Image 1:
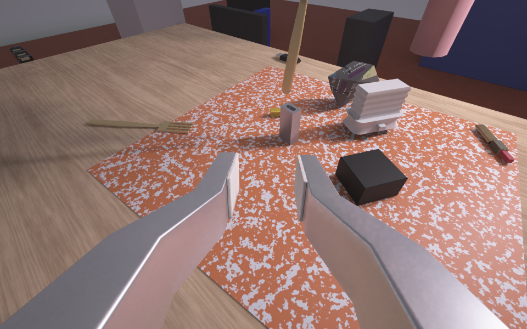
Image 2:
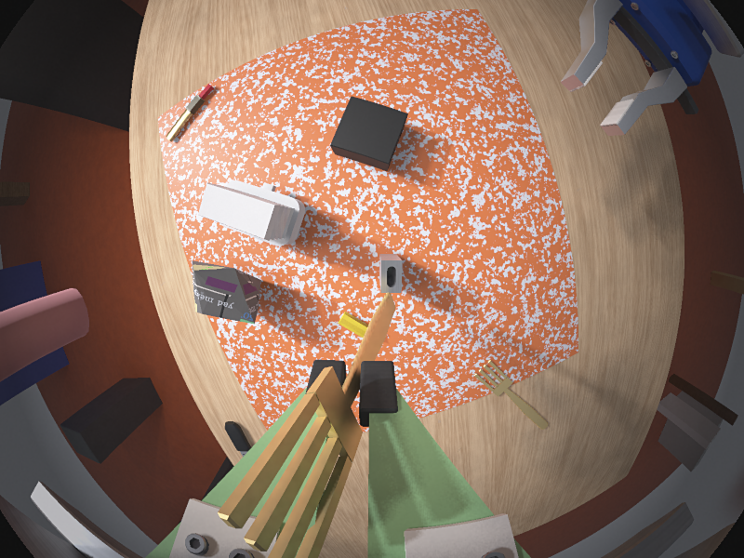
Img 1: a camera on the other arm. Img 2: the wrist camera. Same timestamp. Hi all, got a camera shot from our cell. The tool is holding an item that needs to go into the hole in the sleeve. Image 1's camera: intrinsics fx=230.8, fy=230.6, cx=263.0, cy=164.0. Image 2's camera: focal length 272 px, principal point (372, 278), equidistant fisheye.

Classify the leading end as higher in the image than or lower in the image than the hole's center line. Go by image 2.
lower
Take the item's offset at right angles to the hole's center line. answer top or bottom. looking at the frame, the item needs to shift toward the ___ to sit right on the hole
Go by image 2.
top
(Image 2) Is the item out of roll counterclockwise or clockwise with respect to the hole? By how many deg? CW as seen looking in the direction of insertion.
20° counterclockwise
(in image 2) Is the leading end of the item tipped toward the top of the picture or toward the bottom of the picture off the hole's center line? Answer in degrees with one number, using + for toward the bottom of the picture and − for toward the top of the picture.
0
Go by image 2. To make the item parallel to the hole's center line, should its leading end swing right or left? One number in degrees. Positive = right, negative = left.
-10
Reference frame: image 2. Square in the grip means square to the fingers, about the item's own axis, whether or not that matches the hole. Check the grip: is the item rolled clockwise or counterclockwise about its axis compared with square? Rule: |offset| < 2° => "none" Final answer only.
counterclockwise
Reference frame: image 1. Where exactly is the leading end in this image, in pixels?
(285, 93)
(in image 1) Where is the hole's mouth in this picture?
(290, 107)
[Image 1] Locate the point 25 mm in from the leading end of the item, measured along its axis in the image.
(290, 67)
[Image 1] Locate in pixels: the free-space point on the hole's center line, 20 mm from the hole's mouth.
(292, 88)
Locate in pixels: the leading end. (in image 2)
(391, 299)
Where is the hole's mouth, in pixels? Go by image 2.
(391, 276)
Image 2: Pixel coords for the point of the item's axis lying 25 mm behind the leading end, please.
(385, 313)
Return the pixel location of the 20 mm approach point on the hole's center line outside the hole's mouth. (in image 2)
(394, 284)
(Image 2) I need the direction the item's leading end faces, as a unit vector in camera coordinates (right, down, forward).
[0.18, -0.17, 0.97]
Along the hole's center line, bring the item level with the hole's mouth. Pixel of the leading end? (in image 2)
(390, 294)
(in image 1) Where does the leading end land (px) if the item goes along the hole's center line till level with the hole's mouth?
(284, 103)
